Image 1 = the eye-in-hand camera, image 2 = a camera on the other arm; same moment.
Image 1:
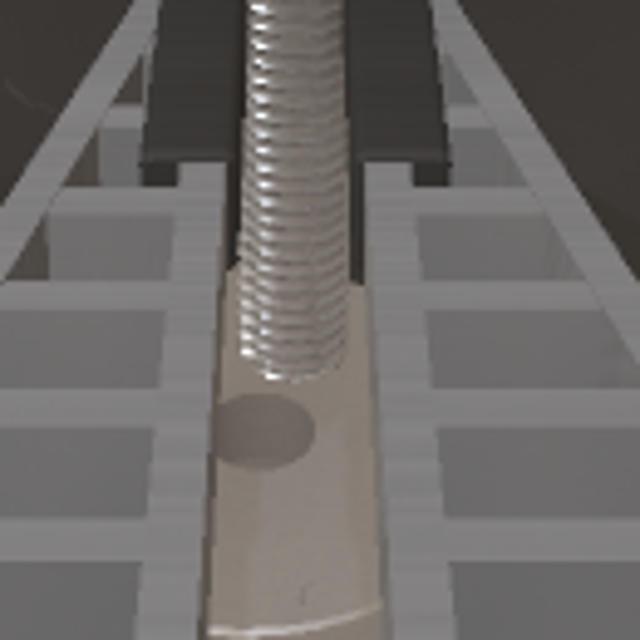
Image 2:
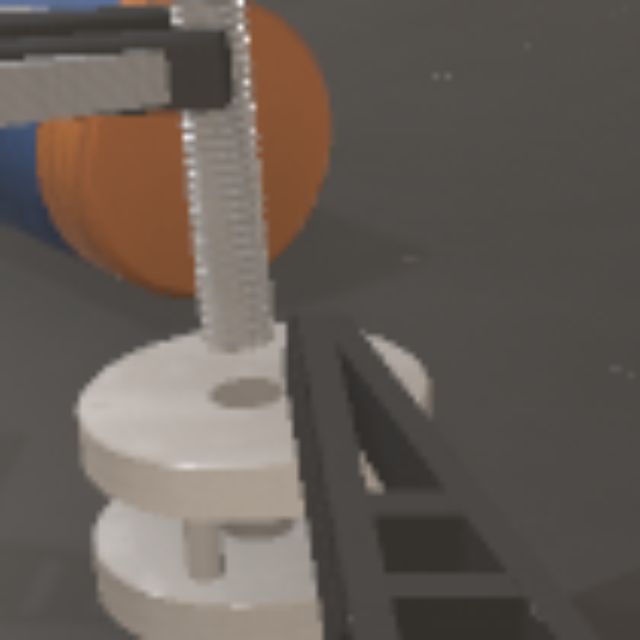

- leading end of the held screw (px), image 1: (293, 349)
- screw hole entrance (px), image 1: (260, 430)
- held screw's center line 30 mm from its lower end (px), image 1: (294, 60)
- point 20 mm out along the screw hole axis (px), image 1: (258, 250)
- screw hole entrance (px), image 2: (247, 393)
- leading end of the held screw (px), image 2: (238, 339)
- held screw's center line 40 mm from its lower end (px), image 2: (211, 47)
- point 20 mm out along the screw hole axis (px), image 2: (234, 254)
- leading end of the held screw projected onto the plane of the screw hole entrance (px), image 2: (244, 402)
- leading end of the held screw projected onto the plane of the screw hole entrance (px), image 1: (293, 430)
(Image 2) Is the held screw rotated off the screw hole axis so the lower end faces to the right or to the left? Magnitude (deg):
0 deg
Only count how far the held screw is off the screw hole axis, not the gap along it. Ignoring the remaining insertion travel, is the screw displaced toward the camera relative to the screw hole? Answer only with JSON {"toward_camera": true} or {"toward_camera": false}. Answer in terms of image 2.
{"toward_camera": true}
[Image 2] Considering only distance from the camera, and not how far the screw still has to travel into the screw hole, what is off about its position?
It is too close to the camera
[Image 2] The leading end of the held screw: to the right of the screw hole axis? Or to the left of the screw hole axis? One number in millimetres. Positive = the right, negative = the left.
-1
